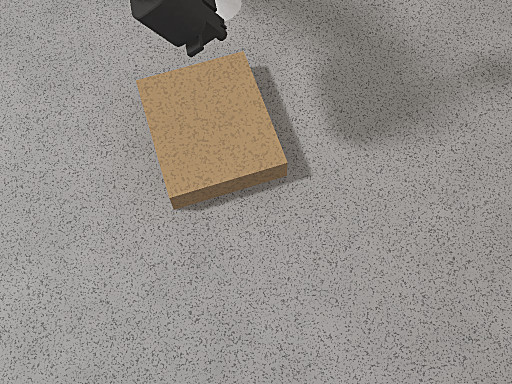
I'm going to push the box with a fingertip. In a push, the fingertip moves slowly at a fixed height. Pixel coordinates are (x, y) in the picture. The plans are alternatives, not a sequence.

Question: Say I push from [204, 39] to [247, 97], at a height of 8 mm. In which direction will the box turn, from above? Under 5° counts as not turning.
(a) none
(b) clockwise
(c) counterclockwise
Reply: b

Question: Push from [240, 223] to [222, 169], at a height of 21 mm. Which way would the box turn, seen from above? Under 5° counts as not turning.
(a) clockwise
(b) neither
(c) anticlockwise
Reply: b

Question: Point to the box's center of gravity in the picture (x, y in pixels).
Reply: [210, 127]

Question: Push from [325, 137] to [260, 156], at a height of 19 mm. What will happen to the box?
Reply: It slides, and turns clockwise by about 15° (seen from above).

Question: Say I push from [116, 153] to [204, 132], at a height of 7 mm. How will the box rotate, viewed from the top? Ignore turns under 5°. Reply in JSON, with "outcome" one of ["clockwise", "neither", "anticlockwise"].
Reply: {"outcome": "neither"}

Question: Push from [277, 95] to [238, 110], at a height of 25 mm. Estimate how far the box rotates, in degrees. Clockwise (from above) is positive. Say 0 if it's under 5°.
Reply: 0

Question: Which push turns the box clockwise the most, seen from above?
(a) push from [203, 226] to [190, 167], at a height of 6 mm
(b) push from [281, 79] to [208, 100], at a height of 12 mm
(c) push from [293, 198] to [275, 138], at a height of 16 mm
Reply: (a)
